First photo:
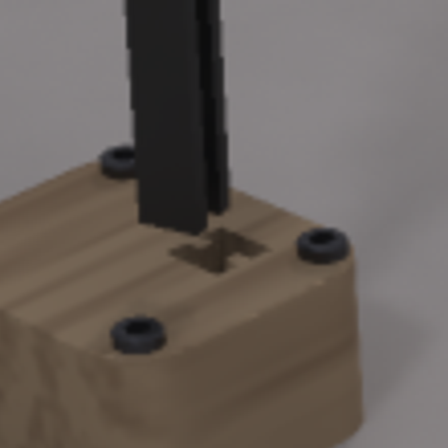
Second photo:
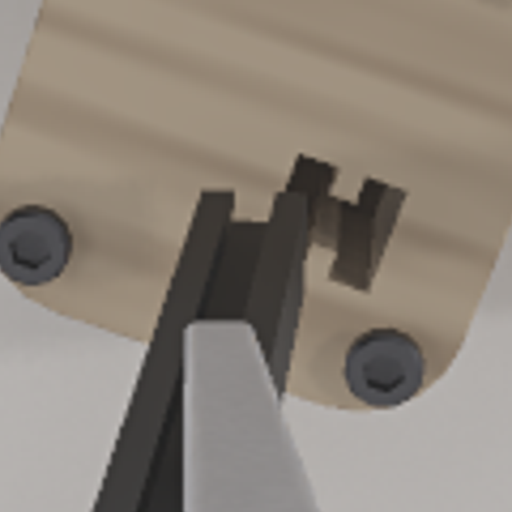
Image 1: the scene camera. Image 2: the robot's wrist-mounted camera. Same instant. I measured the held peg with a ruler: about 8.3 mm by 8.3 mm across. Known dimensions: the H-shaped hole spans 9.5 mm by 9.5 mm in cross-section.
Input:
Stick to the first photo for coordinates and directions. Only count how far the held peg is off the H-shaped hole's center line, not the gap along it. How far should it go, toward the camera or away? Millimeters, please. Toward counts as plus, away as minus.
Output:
-4.8 mm
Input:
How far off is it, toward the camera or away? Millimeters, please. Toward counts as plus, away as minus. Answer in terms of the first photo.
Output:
+4.8 mm
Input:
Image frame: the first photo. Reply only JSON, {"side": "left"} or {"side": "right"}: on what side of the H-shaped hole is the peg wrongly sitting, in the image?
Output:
{"side": "left"}
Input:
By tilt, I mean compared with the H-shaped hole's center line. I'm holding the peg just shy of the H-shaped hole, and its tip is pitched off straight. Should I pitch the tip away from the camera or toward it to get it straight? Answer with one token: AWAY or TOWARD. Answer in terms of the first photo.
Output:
TOWARD
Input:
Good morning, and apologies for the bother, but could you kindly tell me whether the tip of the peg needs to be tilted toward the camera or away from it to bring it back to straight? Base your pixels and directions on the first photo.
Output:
Toward
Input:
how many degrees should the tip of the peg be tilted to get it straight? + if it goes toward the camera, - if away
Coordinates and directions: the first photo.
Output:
+2°
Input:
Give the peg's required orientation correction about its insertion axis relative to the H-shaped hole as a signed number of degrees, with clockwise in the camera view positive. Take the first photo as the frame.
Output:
18°
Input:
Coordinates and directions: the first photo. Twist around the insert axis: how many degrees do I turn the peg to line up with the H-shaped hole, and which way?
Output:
18°, clockwise
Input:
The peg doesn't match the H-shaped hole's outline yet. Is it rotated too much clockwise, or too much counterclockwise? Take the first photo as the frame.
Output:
It's rotated too much counterclockwise.
